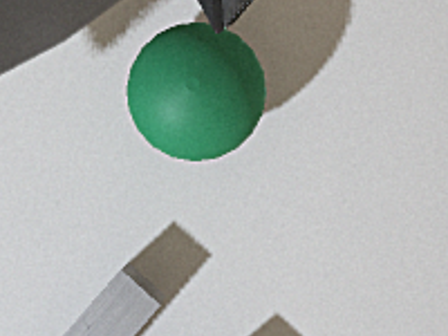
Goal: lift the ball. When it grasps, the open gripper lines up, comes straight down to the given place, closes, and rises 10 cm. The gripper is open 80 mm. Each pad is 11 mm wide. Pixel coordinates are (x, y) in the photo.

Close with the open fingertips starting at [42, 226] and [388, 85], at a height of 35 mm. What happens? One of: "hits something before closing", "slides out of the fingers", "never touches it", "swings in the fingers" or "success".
never touches it
